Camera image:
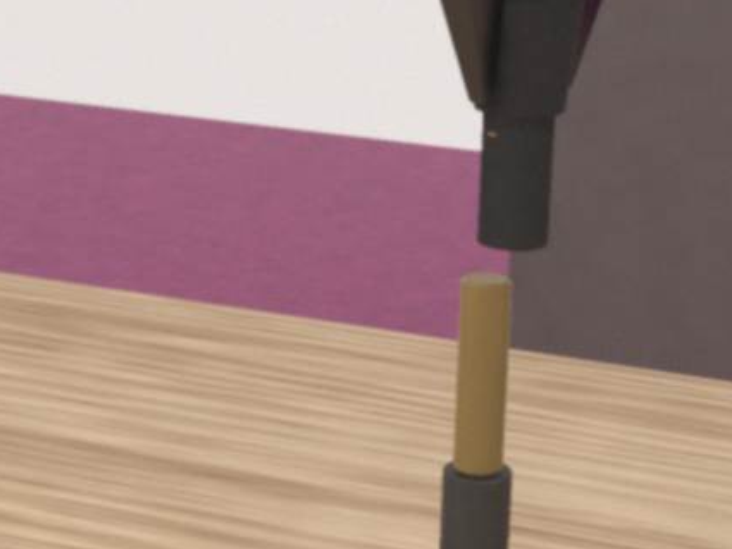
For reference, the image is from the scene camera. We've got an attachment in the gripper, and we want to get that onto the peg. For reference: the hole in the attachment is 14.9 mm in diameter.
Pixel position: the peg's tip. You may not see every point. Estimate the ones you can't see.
x=486, y=278
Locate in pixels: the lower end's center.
x=512, y=242
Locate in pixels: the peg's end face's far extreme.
x=487, y=272
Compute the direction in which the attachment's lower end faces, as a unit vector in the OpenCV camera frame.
[-0.04, 0.95, 0.32]
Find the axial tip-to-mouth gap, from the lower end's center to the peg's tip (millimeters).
11 mm
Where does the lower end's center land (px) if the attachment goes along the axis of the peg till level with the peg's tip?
x=510, y=281
